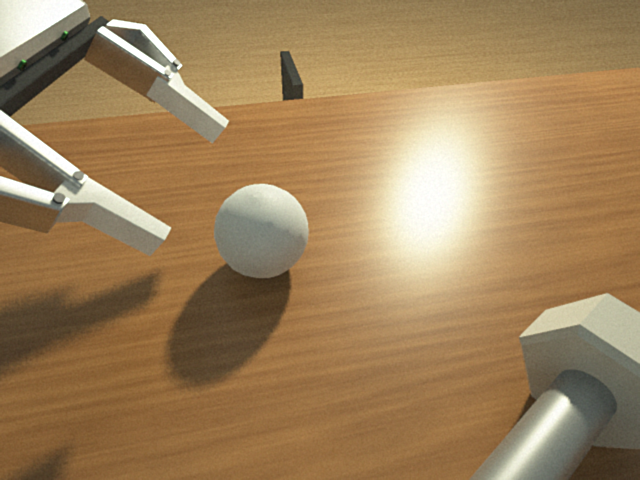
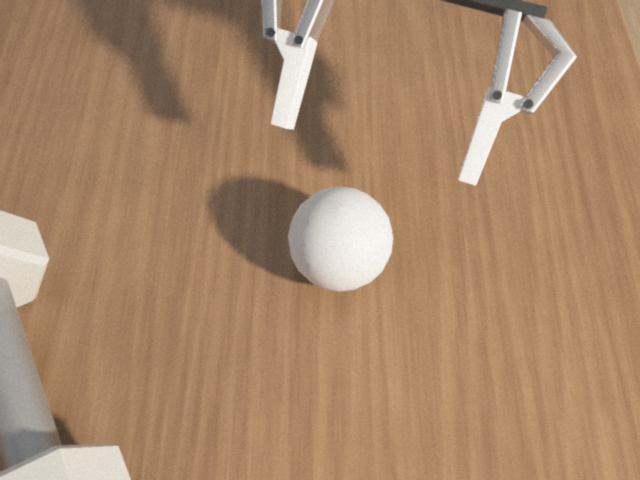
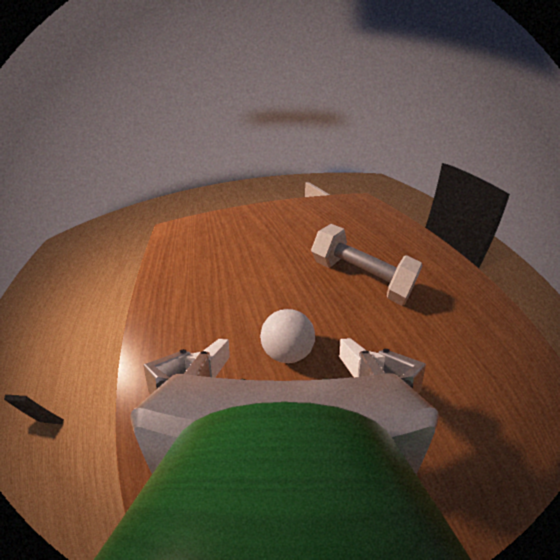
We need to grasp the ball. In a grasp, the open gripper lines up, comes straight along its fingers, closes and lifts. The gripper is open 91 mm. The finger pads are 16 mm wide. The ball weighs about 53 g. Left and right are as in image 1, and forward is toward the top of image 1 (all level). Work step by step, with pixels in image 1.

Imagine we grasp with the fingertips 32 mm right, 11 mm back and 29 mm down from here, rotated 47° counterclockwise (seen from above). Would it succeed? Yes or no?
Open fingertips: (214, 193) and (303, 276)
Their height above the table: 31 mm
Way in: clear.
The fingers overlap it by 22 mm from their tips.
Width at the pads: 53 mm
Once gripped, the pads press on it about 20° from head-on.
Weight: about 53 g
Center of mass: (261, 231)
The pads can hold that.
Answer: Yes
